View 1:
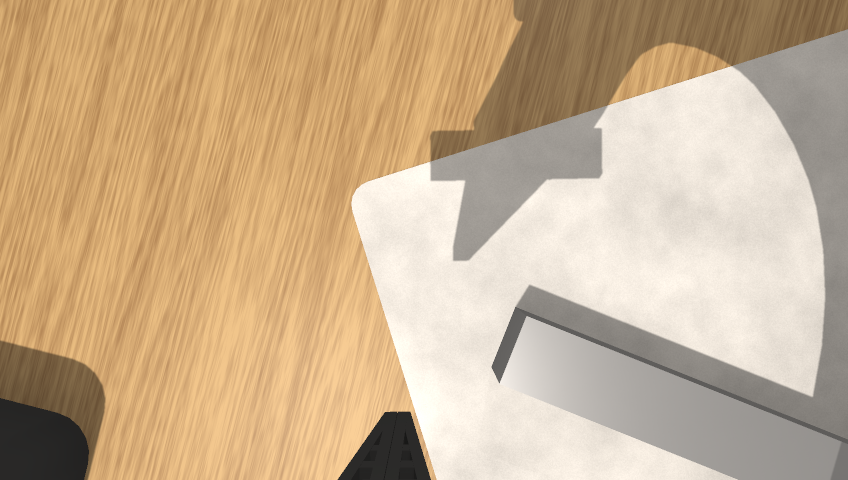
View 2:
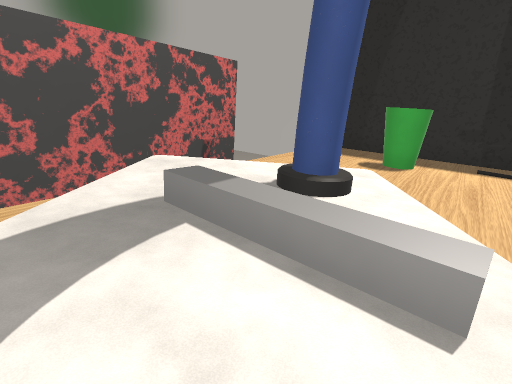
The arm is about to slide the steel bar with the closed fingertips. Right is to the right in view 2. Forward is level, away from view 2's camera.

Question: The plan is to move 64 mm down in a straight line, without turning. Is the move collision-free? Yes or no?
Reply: Yes
